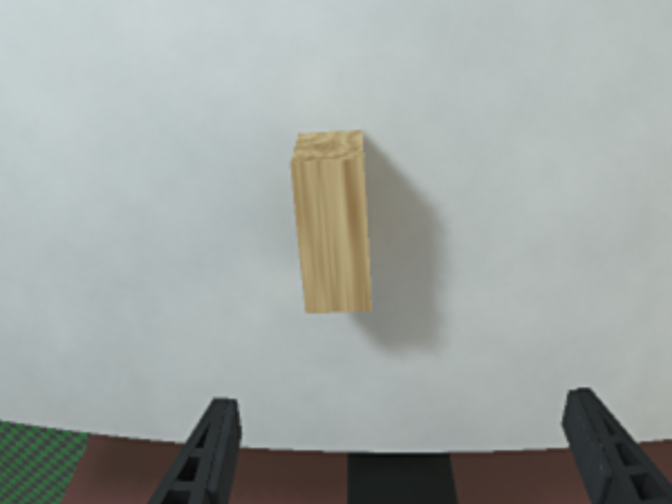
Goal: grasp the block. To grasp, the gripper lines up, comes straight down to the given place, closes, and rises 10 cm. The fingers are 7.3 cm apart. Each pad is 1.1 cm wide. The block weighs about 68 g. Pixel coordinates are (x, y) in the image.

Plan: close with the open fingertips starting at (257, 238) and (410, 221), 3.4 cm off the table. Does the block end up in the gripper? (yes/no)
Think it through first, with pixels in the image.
Way in: clear.
The fingers overlap it by 1.3 cm from their tips.
Width at the pads: 3.2 cm
Once gripped, the pads press on it head-on.
Weight: about 68 g
Center of mass: (334, 220), 0.0 cm horizontally from the middle of where it's gripped
The pads can hold that.
Answer: yes
